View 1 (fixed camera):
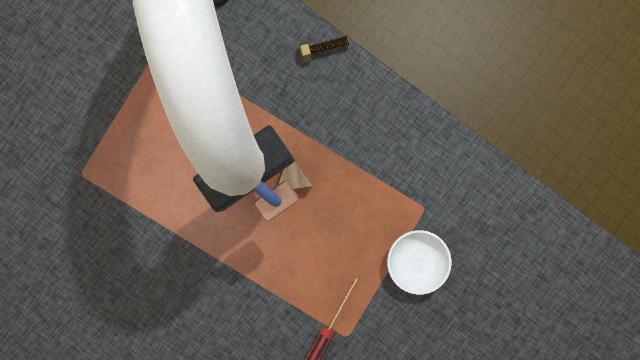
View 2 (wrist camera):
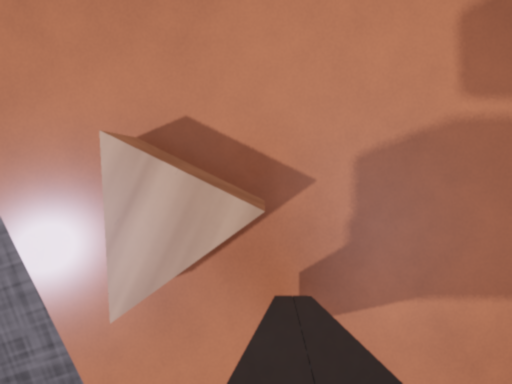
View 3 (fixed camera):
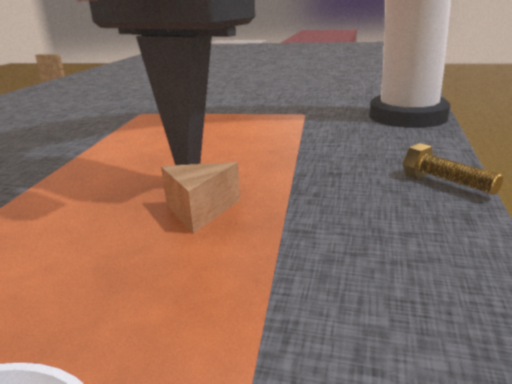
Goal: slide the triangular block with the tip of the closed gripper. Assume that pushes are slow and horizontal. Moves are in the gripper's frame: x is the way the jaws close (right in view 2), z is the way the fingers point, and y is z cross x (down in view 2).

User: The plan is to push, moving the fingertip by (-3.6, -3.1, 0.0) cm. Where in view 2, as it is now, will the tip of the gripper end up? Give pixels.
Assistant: (183, 228)

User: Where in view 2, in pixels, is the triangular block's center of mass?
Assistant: (170, 215)

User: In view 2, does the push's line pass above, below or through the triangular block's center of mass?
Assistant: Through it

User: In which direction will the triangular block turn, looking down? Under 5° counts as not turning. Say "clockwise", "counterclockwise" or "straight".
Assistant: straight

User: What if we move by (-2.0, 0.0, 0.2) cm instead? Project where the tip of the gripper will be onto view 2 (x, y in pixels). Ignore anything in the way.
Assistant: (232, 316)
